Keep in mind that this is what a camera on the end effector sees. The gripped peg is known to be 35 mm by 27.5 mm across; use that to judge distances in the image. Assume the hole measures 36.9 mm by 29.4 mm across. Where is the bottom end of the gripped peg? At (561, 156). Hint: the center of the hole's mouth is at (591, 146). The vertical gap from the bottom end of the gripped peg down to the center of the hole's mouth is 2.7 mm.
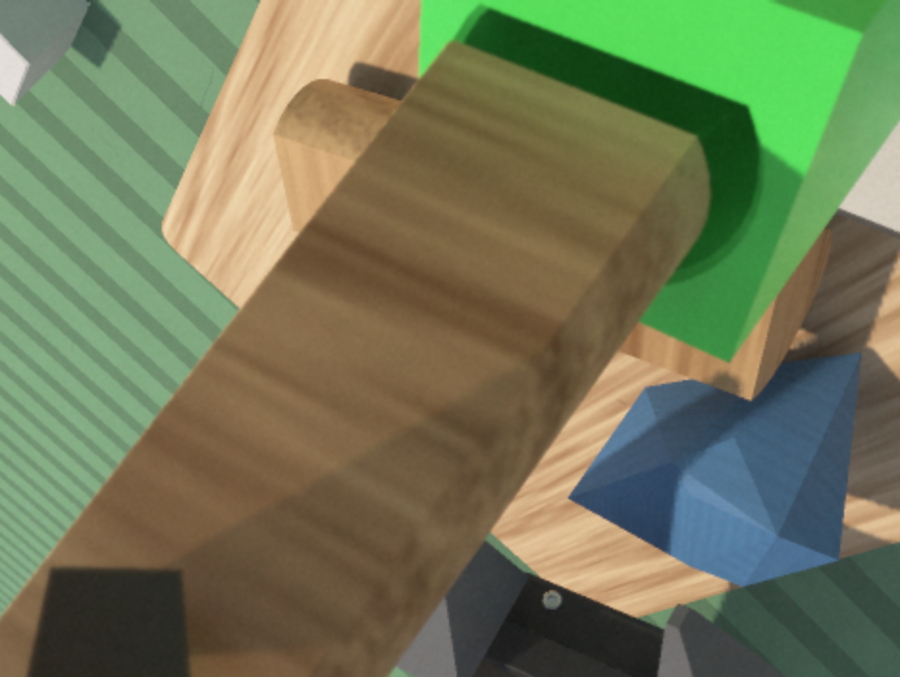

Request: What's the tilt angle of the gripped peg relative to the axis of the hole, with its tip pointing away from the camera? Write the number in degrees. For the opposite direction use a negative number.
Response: -4.9
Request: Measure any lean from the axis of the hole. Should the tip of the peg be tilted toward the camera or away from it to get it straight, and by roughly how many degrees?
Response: Away from the camera, 4.9°
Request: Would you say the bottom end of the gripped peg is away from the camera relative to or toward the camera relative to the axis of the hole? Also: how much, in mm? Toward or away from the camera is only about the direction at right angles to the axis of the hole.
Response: away, 1.1 mm
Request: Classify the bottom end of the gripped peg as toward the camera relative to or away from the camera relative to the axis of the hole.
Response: away
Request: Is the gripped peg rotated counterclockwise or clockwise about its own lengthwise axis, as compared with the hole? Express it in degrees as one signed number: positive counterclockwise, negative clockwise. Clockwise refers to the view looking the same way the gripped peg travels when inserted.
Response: 0.0
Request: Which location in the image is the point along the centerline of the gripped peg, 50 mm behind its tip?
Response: (304, 503)
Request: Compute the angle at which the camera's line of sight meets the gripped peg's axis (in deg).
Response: 53.1°
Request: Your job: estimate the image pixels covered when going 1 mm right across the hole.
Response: 9.0
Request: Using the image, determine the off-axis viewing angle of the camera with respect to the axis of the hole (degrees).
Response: 47.1°
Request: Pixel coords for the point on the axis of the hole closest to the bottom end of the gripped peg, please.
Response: (579, 162)
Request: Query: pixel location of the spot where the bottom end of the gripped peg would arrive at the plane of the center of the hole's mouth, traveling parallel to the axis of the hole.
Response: (573, 141)
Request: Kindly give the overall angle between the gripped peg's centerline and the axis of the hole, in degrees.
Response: 5.2°
